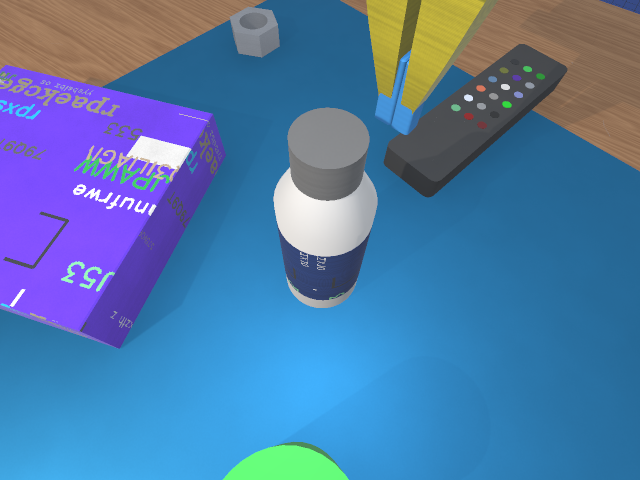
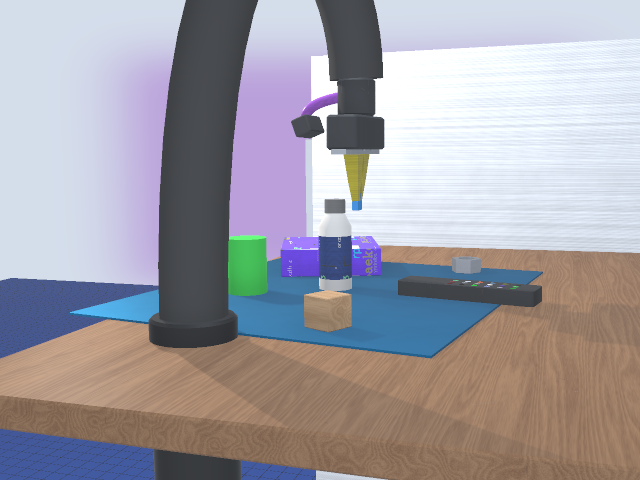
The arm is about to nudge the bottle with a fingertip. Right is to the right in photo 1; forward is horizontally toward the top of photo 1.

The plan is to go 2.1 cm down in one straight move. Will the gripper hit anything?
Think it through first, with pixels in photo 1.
Path of the gripper's tip: (395, 121) to (386, 156)
Height above the table: 10.7 cm to 8.7 cm
Nothing is in the way.
Answer: No
